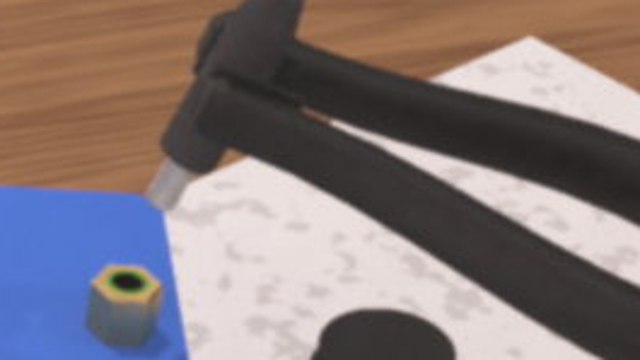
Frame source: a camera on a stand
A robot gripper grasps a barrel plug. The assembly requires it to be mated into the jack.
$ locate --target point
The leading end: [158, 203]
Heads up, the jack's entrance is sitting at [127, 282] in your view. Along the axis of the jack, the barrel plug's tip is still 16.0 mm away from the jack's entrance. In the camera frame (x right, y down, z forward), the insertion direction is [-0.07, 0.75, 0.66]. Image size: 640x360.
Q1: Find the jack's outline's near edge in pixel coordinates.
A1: [126, 291]

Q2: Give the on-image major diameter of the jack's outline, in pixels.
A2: 34 px

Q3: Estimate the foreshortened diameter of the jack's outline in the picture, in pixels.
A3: 18 px

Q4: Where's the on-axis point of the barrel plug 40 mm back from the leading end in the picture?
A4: [271, 13]

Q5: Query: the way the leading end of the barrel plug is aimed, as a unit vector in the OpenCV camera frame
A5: [-0.37, 0.65, 0.66]

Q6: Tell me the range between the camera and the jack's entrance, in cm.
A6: 46.5 cm

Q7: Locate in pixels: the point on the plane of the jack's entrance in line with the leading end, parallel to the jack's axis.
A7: [144, 282]

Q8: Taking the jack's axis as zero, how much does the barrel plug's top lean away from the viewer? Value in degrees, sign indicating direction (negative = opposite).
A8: -1.0

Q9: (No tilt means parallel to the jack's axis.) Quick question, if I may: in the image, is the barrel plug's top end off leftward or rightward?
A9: It is off 18.3° rightward.

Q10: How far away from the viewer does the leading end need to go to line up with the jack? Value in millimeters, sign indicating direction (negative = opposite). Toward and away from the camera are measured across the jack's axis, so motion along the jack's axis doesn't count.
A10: -1
